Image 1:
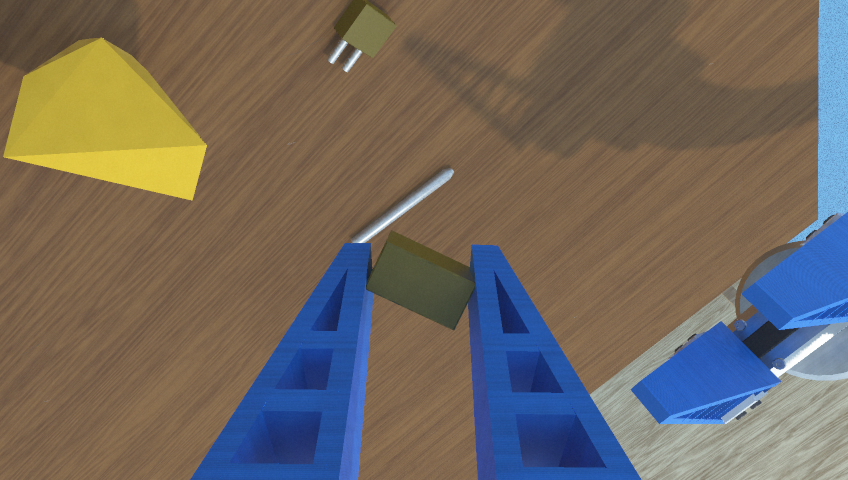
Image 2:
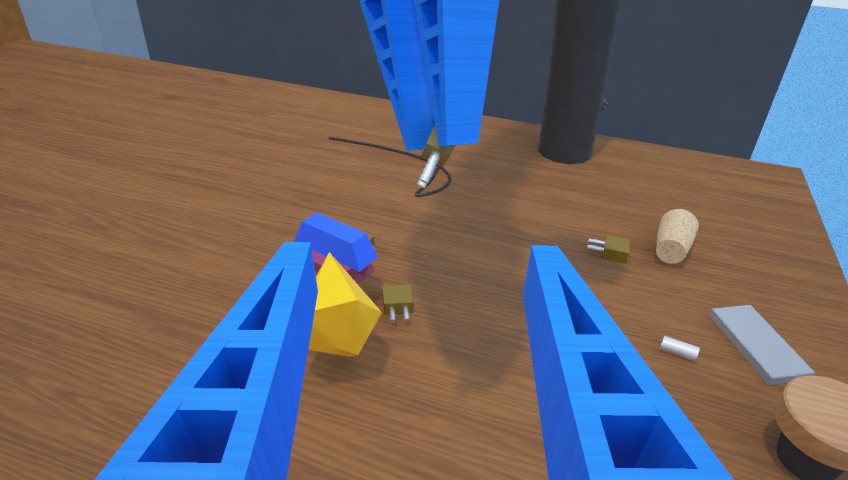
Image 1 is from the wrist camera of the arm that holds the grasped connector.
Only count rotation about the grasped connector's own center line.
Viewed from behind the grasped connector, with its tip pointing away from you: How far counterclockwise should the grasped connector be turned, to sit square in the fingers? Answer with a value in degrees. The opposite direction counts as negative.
24.8
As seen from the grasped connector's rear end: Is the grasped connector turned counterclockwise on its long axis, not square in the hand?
No
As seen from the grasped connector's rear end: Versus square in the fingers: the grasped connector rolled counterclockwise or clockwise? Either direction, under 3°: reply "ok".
Clockwise
